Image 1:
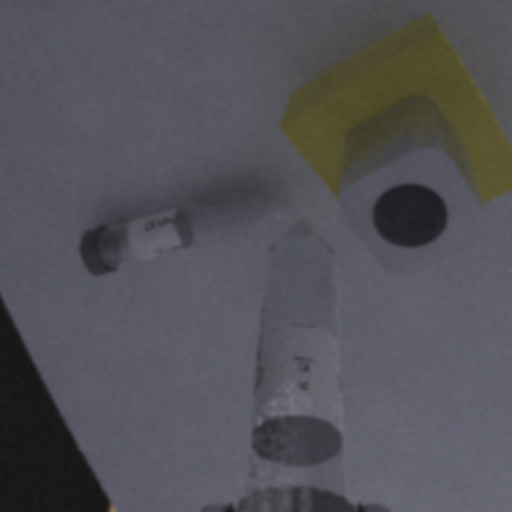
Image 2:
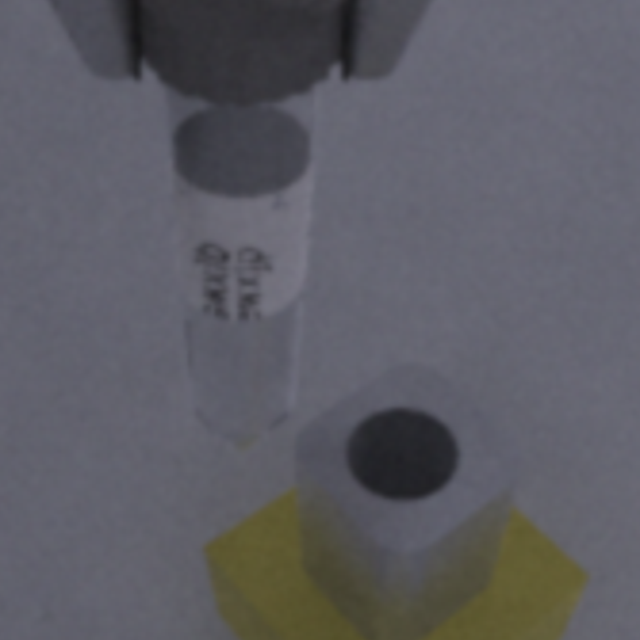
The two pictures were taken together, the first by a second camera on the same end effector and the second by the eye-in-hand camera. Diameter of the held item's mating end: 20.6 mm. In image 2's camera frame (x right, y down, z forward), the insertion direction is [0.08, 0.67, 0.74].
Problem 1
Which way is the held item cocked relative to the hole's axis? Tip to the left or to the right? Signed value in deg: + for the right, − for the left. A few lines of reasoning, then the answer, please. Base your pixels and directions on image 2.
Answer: Tip at (241, 440)
50 mm back along its center line: (241, 283)
If it were straight, that would be at (218, 267)
The difference has a component of 23.4 px to the right
At about 6.02 px/mm, that's 23.4 / 6.02 = 3.9 mm
Its tail end leans asin(3.9 / 50) = 4° that way, so its tip points to the left
=> -4
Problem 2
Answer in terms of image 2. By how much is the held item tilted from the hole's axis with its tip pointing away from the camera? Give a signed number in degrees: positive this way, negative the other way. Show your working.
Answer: If it were straight, the held item would be seen about 36° from end-on
It's seen about 31° from end-on
Its tail end leans 36 - 31 = 5° nearer to the camera, so its tip points further from the camera
=> +5
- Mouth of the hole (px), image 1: (410, 216)
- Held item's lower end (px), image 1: (302, 226)
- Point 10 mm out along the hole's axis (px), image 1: (411, 232)
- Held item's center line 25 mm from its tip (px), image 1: (300, 277)
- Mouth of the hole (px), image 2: (402, 453)
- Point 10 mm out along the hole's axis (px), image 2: (404, 425)
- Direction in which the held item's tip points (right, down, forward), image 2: [0.00, 0.62, 0.79]
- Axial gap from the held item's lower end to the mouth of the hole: 8.5 mm
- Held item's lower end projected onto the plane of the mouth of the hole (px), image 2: (244, 463)
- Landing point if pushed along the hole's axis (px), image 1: (304, 212)
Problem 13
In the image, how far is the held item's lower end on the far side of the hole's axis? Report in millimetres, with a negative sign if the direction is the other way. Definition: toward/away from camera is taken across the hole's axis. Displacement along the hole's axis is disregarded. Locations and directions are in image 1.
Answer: +0.5
